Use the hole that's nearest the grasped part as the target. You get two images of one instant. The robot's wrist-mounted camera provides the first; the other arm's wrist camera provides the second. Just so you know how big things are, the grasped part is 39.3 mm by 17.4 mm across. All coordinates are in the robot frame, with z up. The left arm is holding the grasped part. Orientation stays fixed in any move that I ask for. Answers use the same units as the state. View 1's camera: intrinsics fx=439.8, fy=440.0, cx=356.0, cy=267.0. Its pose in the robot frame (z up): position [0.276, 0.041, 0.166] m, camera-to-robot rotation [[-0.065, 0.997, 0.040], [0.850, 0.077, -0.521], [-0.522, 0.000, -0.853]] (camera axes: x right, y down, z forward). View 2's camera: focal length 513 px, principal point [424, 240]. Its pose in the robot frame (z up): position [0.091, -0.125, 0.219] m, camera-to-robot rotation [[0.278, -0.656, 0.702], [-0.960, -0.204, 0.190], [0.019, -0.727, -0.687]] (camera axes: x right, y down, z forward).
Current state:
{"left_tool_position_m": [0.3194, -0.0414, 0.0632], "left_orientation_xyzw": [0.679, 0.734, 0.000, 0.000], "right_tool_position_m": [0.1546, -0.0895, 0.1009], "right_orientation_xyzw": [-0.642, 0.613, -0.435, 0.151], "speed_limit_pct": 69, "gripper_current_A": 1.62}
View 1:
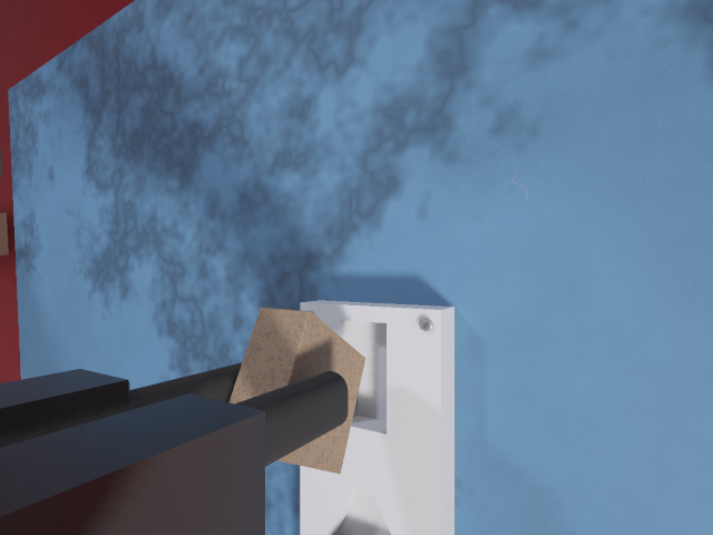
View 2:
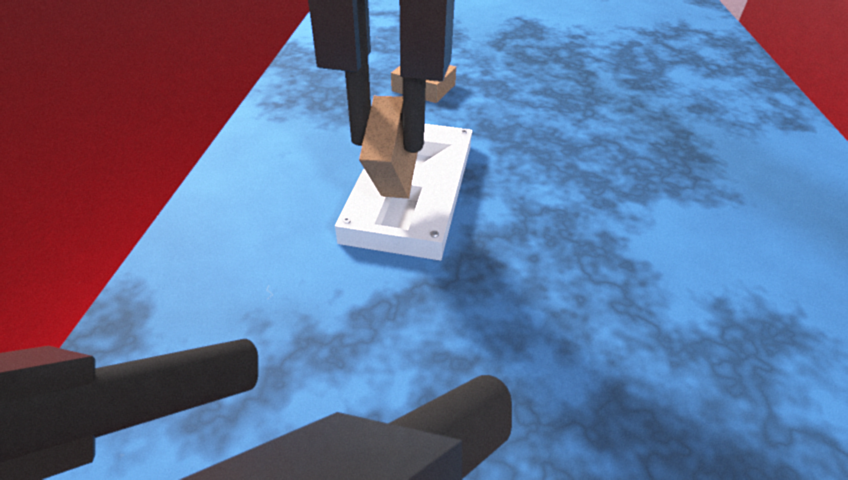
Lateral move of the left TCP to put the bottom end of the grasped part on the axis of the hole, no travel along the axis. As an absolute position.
[0.3121, -0.0424, 0.0632]

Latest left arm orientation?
[0.679, 0.734, 0.000, 0.000]

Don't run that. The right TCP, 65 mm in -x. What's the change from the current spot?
[-0.0650, 0.0000, 0.0000]
